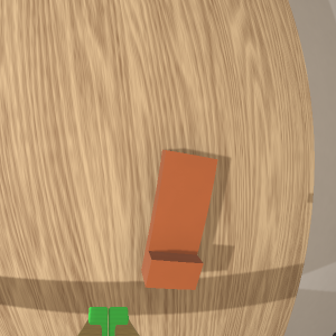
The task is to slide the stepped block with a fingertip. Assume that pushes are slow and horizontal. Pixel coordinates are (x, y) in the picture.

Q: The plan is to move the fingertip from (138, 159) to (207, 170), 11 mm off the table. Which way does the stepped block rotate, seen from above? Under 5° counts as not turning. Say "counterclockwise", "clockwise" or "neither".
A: clockwise
